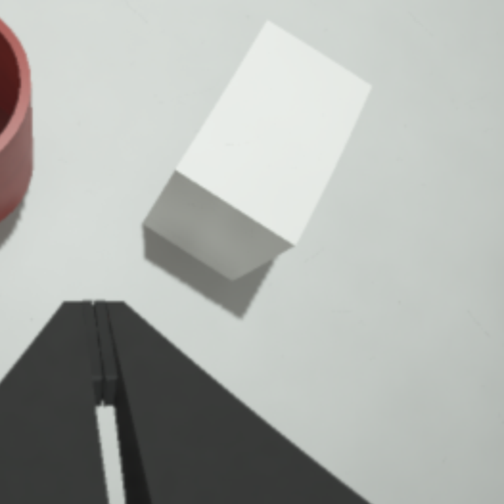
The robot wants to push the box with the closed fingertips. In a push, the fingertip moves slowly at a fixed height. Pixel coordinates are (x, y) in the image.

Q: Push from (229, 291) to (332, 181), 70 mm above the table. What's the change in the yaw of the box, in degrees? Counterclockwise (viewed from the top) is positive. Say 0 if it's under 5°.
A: 35
